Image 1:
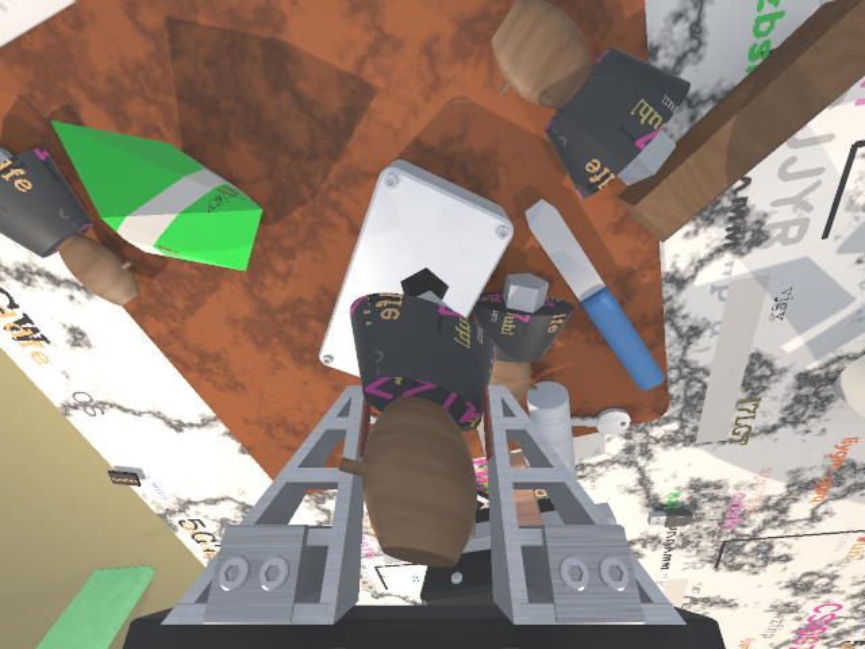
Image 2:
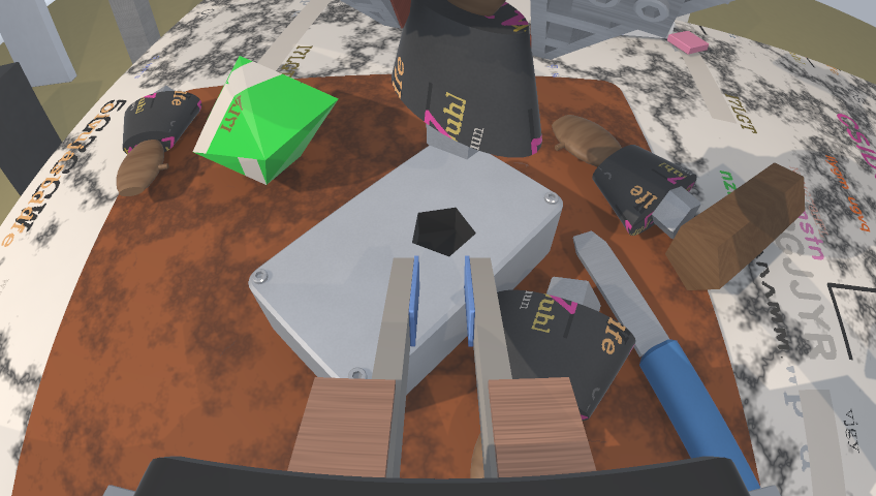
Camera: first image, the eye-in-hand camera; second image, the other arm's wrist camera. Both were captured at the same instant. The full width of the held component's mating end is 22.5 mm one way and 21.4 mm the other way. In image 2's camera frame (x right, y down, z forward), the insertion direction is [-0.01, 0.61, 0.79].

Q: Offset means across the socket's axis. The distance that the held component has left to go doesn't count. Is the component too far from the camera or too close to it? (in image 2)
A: Too far from the camera, by 6.8 mm.
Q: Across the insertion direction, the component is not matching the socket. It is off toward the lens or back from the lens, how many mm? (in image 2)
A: Back from the lens, 6.8 mm.
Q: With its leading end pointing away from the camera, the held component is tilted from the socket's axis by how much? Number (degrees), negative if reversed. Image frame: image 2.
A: 5
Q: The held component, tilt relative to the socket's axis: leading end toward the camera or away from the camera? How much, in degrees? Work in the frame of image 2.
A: Away, 5°
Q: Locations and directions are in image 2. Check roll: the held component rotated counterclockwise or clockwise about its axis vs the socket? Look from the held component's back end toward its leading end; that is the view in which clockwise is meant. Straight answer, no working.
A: Clockwise
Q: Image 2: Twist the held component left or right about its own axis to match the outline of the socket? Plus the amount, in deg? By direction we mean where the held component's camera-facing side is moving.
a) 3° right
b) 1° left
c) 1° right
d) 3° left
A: a
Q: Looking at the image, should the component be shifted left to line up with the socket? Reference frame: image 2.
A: Yes
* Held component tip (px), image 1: (426, 315)
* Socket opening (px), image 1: (424, 291)
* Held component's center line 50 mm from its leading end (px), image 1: (423, 416)
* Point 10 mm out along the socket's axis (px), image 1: (422, 300)
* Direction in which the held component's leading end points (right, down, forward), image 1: [0.00, -0.57, 0.82]
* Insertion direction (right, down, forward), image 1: [0.03, -0.50, 0.87]
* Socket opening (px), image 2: (442, 229)
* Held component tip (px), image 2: (460, 134)
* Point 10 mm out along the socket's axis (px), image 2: (442, 211)
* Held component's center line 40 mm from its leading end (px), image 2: (466, 24)
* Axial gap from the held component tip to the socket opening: 39.4 mm
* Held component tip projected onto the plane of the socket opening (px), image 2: (456, 216)
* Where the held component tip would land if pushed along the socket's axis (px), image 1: (430, 276)
